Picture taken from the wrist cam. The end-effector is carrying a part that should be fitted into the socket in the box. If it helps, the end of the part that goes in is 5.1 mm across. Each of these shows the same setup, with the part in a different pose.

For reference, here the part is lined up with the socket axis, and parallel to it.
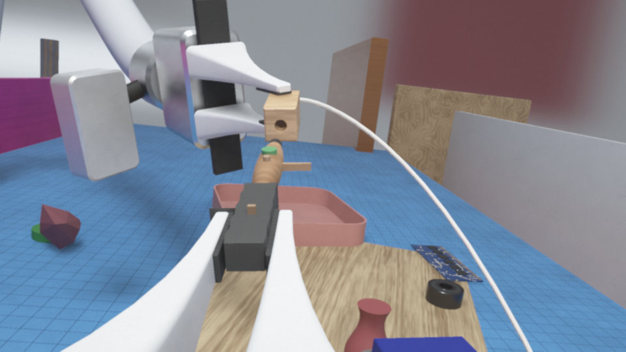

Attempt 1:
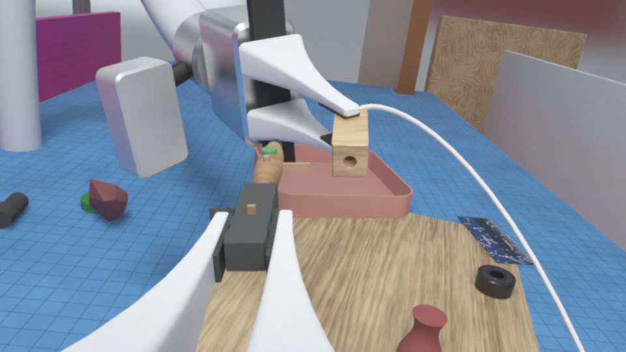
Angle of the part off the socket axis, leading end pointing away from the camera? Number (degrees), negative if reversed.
10
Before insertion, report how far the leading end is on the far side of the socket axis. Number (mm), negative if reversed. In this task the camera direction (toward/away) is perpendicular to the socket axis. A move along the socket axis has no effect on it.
-3.9
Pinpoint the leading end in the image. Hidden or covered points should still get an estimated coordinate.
x=275, y=144

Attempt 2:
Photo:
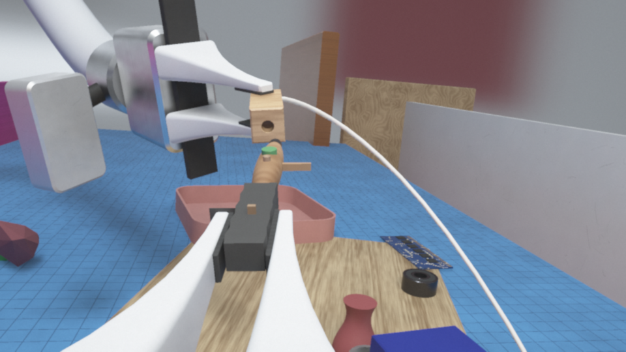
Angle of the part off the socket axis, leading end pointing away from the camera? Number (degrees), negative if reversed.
1
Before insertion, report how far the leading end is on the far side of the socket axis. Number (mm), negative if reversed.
1.1
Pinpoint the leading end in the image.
x=275, y=144

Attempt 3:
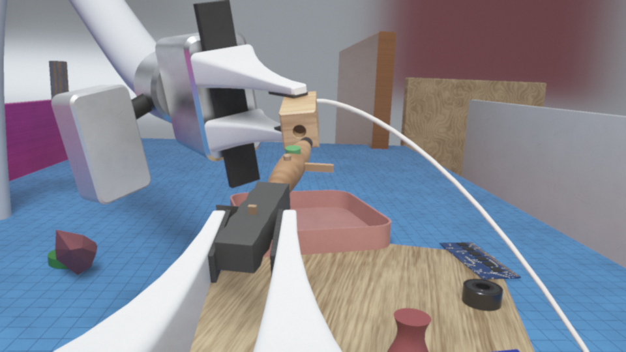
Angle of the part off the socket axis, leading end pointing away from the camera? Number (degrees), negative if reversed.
-2
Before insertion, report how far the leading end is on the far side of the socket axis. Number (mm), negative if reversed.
2.0
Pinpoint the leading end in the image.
x=306, y=142
